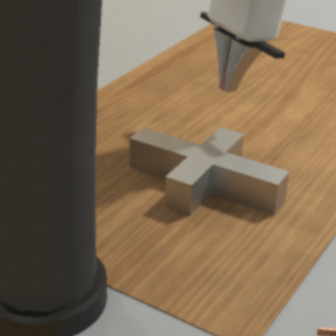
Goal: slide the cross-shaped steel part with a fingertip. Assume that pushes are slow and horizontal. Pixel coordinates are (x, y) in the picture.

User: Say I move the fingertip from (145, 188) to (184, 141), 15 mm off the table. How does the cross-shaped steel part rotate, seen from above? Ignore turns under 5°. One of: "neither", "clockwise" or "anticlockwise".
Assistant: clockwise
